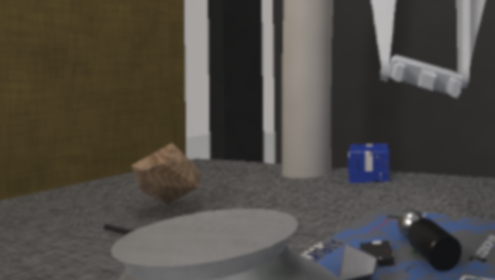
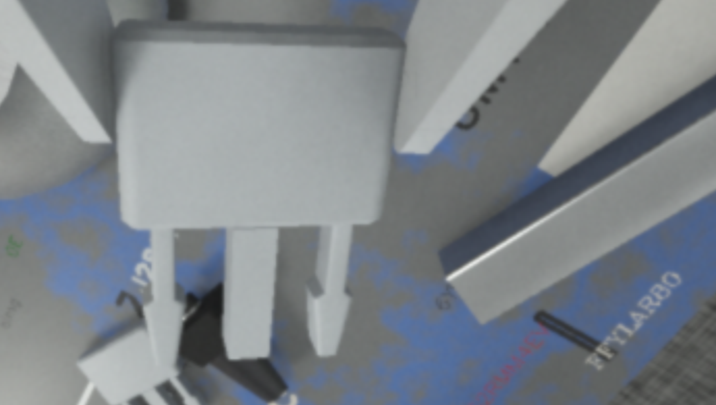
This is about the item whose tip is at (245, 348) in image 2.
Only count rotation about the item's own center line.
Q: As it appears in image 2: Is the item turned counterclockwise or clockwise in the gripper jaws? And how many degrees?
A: counterclockwise, 11°
